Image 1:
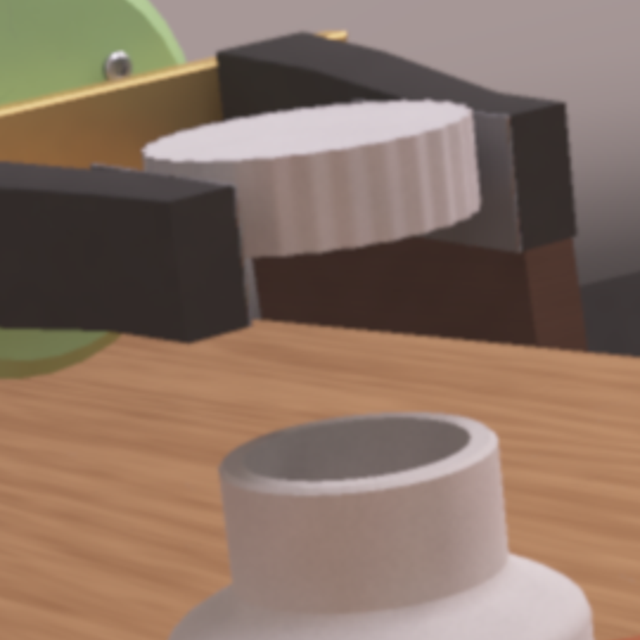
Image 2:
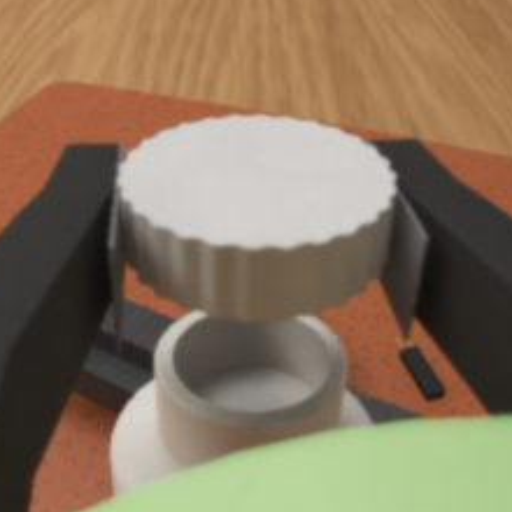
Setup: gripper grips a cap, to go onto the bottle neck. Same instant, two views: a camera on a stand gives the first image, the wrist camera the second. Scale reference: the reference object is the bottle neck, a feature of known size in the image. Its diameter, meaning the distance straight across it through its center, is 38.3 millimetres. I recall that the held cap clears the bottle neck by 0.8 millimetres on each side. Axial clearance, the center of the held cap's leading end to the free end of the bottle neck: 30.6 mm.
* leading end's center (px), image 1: (315, 224)
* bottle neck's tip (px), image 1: (356, 448)
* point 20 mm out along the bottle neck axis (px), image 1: (340, 306)
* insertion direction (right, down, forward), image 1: [0.14, 0.95, 0.29]
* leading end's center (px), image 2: (255, 238)
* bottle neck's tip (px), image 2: (251, 355)
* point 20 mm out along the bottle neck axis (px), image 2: (256, 271)
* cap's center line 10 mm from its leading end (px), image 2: (256, 186)
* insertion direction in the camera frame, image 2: [0.02, 0.88, 0.47]
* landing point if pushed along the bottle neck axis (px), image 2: (248, 374)
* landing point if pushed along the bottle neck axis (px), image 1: (339, 440)
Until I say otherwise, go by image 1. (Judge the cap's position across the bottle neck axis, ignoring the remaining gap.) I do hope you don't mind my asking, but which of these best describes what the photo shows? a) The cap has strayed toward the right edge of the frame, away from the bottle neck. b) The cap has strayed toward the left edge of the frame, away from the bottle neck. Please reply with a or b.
b
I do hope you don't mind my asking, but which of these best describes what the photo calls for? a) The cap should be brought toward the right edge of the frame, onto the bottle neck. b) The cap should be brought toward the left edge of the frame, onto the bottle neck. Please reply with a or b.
a
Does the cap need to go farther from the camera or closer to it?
Closer to the camera, by 5 mm.
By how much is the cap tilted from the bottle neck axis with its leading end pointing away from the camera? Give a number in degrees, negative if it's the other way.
-1
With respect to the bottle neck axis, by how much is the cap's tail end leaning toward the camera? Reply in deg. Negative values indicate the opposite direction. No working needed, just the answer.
-1
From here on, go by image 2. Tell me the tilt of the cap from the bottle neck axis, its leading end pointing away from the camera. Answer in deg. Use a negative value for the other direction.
1
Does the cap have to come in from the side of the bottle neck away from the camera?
No
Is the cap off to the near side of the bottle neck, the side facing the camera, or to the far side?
near
